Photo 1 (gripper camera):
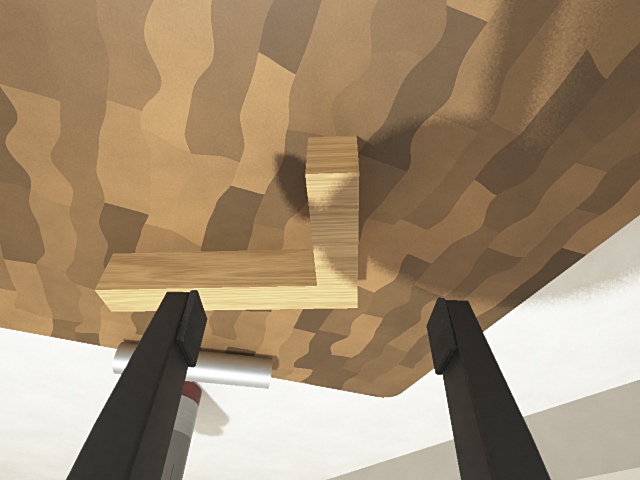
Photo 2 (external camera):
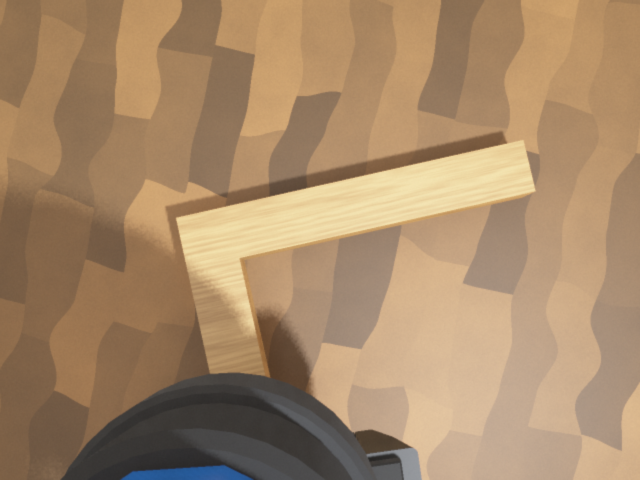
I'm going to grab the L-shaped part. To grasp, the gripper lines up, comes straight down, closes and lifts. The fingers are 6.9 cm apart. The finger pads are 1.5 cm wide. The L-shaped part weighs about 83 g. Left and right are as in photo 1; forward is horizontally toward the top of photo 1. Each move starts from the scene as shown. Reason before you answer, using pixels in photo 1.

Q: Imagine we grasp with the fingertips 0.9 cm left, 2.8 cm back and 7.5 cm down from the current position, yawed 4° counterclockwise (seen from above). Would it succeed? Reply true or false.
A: Open fingertips: [231, 211] and [374, 207]
Their height above the table: 1.8 cm
Way in: clear.
The fingers overlap it by 1.0 cm from their tips.
Width at the pads: 2.3 cm
Once gripped, the pads press on it head-on.
Weight: about 83 g
Center of mass: [263, 261], 6.0 cm horizontally from the middle of where it's gripped
The pads can hold that.
Answer: true

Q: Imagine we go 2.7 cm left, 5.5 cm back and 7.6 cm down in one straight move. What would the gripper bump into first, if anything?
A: Path of the gripper's tip: [317, 308] to [271, 244]
Height above the table: 9.3 cm to 1.7 cm
After 8.5 cm, a finger hits the L-shaped part at [348, 243].
Answer: The L-shaped part

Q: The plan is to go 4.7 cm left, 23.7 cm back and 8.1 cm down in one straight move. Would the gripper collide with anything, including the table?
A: Path of the gripper's tip: [317, 308] to [267, 381]
Height above the table: 9.3 cm to 1.1 cm
After 21.7 cm, a finger hits the solid steel rod at [225, 379].
Answer: Yes
